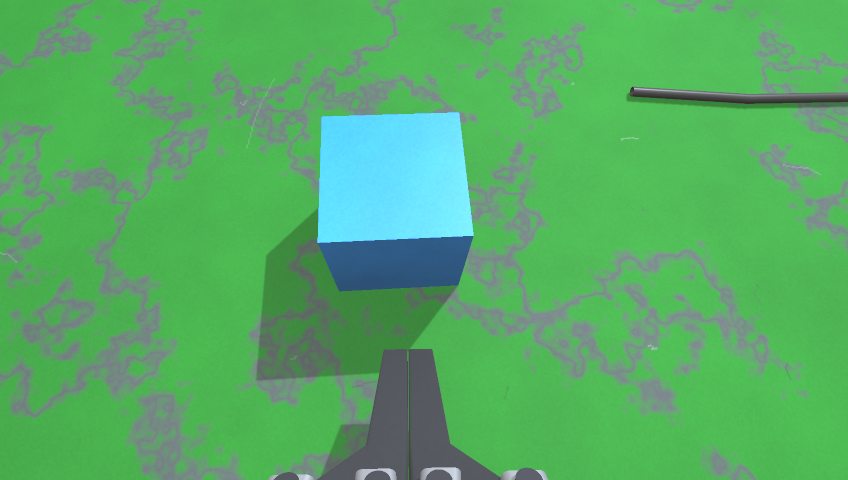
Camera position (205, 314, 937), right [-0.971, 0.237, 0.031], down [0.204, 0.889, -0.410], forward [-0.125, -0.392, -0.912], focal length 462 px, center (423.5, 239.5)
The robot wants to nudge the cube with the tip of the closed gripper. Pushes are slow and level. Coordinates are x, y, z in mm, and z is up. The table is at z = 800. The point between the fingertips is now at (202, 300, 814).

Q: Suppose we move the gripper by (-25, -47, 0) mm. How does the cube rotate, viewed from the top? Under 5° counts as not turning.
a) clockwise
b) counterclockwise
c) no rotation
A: b

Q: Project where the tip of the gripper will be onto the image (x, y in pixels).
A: (453, 206)

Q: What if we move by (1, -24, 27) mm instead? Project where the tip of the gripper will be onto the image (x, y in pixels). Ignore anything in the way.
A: (378, 264)

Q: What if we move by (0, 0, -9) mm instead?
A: (408, 389)

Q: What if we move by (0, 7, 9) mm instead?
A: (414, 409)
